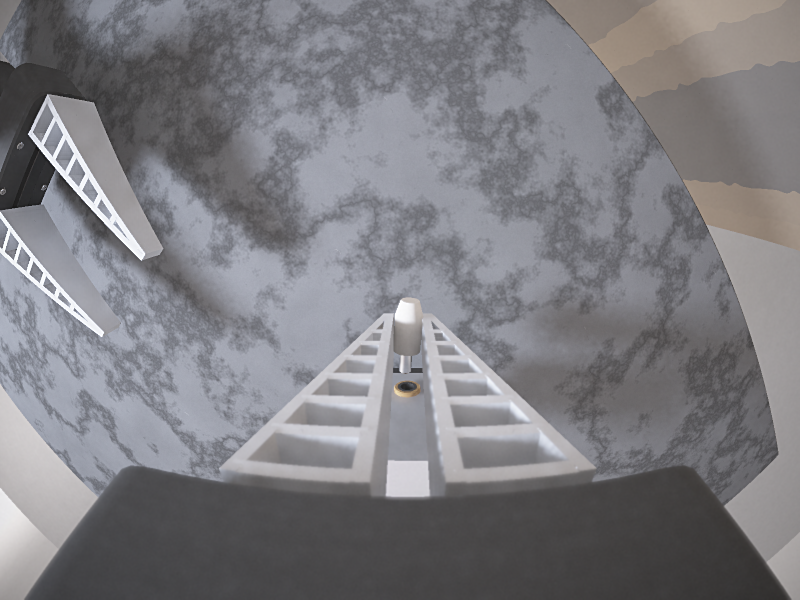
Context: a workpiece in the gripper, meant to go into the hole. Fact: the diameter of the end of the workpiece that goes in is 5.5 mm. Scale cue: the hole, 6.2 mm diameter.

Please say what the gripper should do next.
Tilt the workpiece's rear end 4 degrees left, pivoting on its tip. Shift the workpiece 1.1 mm right and 1.9 mm closer to the camera. Then guide it straight in.
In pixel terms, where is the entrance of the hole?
[407, 386]
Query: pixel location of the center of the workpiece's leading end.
[404, 371]
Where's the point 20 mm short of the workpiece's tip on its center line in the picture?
[407, 331]
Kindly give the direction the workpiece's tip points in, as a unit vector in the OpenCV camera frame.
[-0.07, 0.95, 0.30]
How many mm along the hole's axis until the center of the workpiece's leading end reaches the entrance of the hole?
6.8 mm
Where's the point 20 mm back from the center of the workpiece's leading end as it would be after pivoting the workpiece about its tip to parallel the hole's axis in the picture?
[404, 331]
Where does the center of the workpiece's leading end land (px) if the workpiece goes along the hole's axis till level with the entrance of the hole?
[404, 384]
